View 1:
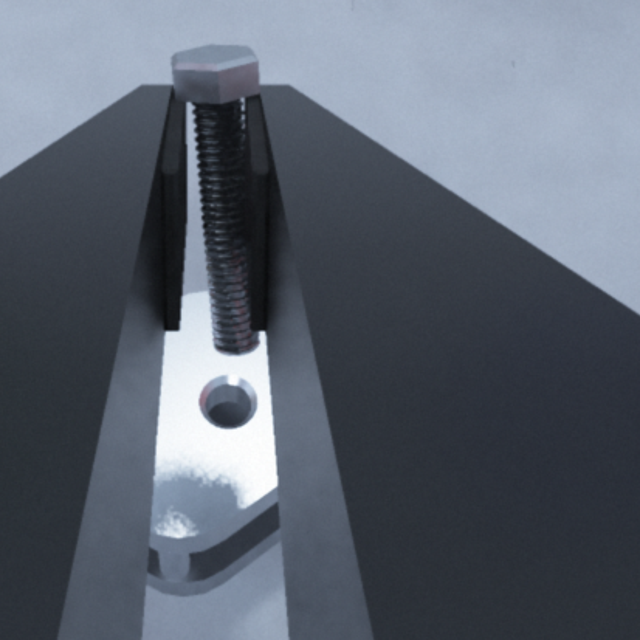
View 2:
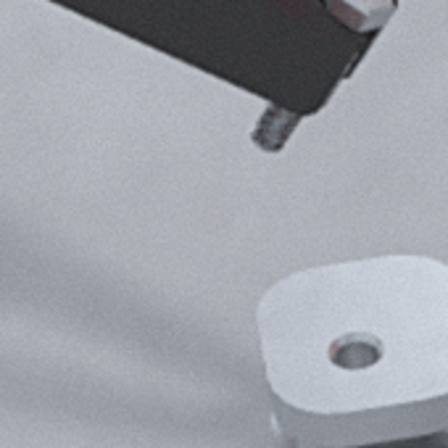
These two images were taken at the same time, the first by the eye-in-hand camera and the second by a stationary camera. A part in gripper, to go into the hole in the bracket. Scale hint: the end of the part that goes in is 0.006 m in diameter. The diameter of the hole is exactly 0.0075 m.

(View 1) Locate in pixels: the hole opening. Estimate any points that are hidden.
(228, 401)
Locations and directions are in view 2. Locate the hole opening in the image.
(356, 350)
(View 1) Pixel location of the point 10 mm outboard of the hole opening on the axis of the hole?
(229, 373)
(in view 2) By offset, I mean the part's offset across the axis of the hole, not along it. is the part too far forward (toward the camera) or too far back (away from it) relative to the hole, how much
too far back, 6 mm
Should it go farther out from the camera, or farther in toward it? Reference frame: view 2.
Farther in toward the camera, 6 mm.
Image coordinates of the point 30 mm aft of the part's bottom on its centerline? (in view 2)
(346, 17)
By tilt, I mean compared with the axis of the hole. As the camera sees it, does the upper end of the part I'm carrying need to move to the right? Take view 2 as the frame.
No
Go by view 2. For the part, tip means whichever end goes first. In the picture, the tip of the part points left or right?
left
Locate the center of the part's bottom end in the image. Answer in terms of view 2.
(266, 139)
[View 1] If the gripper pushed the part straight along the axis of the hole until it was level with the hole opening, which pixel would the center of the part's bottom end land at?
(232, 473)
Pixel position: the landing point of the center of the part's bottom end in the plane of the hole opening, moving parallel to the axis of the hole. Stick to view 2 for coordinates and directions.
(292, 335)
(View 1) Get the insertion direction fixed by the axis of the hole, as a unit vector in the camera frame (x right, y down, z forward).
[0.00, 0.61, 0.79]
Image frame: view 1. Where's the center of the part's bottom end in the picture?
(236, 345)
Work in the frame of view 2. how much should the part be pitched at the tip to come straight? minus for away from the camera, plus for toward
+14°
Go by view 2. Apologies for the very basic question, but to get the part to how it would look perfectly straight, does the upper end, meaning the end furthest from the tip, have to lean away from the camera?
Yes
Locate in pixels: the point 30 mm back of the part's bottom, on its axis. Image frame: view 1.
(218, 112)
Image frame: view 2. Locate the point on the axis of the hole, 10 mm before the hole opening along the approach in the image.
(351, 305)
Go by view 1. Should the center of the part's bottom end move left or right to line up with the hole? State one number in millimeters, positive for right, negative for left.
-1
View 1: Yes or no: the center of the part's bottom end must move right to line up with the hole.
No
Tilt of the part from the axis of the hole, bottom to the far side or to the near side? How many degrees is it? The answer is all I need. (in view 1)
Near side, 32°
